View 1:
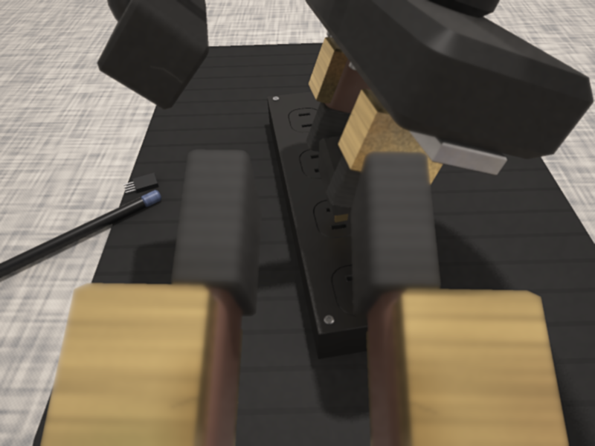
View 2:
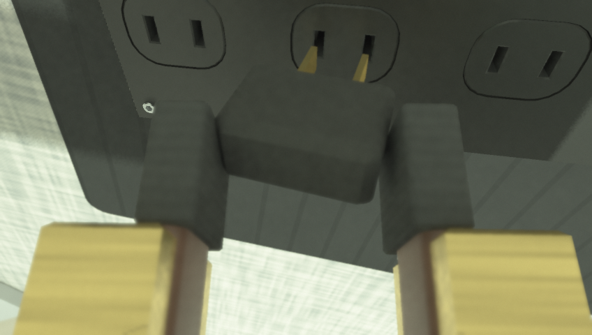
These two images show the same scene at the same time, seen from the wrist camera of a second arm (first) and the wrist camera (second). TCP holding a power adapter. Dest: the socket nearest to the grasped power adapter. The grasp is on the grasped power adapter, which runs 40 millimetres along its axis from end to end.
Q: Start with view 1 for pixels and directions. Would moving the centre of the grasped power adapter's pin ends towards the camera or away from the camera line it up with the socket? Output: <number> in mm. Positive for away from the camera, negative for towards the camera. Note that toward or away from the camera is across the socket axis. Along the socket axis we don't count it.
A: +0.5

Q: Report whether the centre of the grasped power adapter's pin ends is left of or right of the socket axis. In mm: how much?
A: right, 0.7 mm

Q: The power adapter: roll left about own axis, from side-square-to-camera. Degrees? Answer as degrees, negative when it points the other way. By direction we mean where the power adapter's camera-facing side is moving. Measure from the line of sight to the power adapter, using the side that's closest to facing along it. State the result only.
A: -18

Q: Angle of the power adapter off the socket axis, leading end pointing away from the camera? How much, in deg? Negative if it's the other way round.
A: +9

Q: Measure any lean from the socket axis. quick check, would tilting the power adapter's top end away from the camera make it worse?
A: no
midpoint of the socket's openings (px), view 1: [336, 217]
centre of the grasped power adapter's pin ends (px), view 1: [337, 210]
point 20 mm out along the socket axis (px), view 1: [337, 189]
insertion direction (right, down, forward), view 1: [0.02, 0.68, 0.74]
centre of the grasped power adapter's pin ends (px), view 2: [338, 61]
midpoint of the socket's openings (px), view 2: [343, 46]
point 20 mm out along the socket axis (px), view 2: [338, 93]
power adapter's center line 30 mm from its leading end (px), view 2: [304, 136]
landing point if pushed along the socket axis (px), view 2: [340, 48]
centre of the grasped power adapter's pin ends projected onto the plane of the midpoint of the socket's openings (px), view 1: [337, 218]
